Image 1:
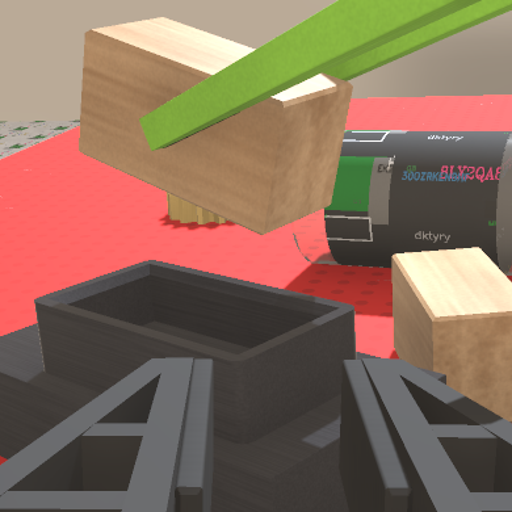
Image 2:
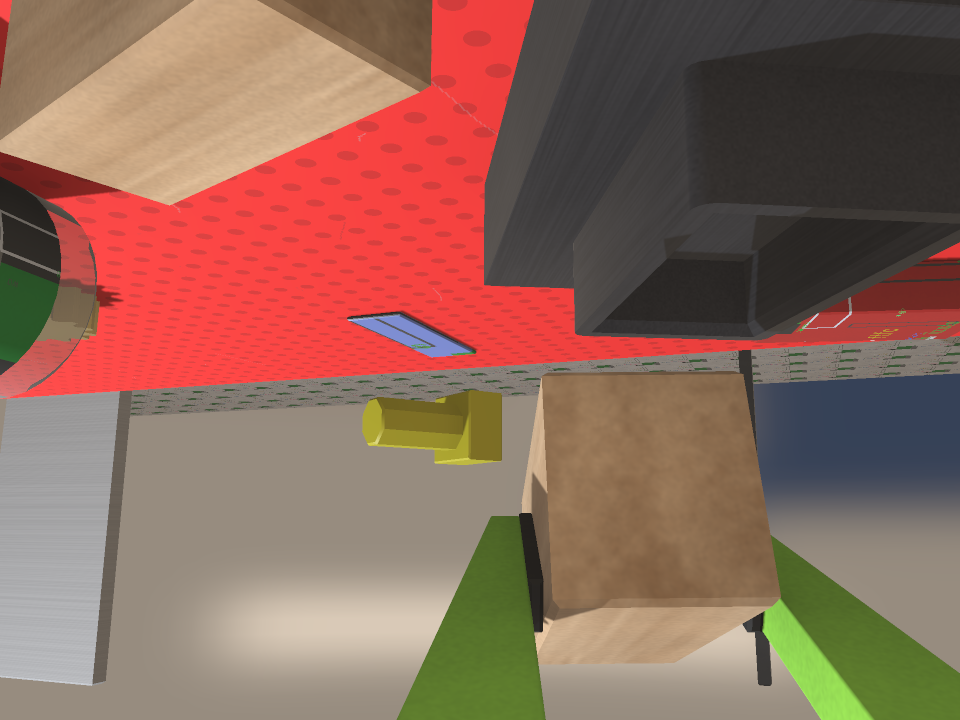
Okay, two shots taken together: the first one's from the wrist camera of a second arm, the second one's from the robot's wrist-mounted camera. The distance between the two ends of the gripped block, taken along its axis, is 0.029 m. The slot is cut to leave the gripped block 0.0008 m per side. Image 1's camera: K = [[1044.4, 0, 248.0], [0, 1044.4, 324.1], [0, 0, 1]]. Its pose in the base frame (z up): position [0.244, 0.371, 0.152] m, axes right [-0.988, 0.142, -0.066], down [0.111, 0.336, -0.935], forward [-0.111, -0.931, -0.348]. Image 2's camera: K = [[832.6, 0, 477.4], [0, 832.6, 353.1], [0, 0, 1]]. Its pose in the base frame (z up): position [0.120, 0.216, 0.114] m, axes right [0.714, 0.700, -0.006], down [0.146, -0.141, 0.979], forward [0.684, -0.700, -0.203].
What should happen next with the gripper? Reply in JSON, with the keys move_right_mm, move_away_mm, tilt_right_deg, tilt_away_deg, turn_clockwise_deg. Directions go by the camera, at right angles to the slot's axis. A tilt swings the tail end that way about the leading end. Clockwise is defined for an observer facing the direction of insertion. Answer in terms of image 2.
{"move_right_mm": 19.8, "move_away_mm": -4.3, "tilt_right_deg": -4, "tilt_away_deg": 15, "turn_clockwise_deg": 6}
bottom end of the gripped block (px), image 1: (202, 180)
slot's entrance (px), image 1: (187, 303)
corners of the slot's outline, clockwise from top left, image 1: (60, 297), (148, 267), (326, 308), (237, 349)
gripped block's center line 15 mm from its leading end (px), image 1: (209, 117)
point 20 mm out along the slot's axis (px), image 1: (179, 213)
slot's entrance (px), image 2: (738, 290)
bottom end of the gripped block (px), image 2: (611, 445)
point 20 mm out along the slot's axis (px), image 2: (746, 423)
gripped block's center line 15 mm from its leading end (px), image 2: (619, 541)
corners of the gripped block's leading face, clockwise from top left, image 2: (547, 372), (733, 371), (655, 495), (526, 496)
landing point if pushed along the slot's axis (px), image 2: (607, 304)
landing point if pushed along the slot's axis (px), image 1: (209, 274)
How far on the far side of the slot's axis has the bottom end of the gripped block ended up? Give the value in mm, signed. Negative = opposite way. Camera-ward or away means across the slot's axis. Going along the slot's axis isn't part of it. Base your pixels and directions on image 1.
19.5
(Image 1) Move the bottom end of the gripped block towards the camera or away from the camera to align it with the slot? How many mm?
19.5 mm towards
